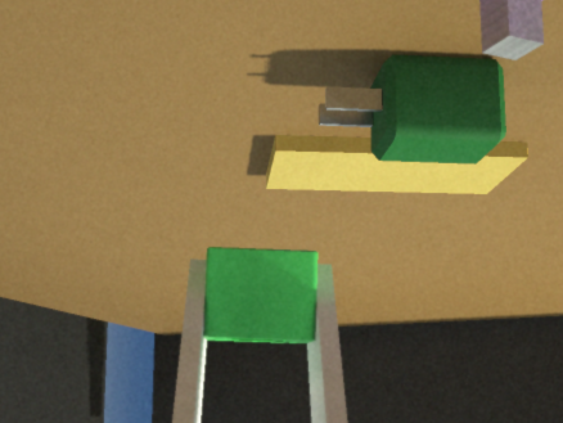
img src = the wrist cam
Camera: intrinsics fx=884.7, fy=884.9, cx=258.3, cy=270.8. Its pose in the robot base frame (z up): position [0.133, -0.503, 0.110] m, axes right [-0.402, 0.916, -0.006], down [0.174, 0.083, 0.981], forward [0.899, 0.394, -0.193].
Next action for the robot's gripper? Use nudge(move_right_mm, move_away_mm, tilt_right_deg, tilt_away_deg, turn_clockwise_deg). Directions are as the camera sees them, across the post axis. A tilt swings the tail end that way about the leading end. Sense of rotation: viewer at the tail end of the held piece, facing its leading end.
nudge(44.4, -4.5, 2, -4, 22)
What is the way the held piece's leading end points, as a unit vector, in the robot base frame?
[-0.09, -0.01, -1.00]
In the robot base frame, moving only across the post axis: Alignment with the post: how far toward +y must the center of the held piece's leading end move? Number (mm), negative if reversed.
35.2
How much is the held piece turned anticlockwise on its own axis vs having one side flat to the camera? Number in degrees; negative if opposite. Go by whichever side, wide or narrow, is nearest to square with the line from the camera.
-1
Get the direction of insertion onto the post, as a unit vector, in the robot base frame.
[0.00, 0.00, -1.00]
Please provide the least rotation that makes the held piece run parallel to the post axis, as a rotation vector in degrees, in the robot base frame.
[0, -5, 0]
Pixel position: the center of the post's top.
(512, 48)
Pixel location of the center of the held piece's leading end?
(261, 255)
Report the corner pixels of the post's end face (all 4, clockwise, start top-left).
(482, 52), (509, 35), (544, 43), (515, 60)
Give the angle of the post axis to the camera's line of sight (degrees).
66°
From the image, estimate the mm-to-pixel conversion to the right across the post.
6.0
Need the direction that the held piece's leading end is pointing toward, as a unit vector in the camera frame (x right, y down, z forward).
[0.03, -0.99, 0.11]
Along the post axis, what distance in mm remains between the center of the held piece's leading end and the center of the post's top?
34.6 mm
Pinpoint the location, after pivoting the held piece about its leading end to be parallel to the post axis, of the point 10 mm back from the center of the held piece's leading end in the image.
(260, 311)
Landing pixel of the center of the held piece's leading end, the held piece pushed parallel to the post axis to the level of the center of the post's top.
(262, 72)
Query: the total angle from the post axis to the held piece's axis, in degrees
5°
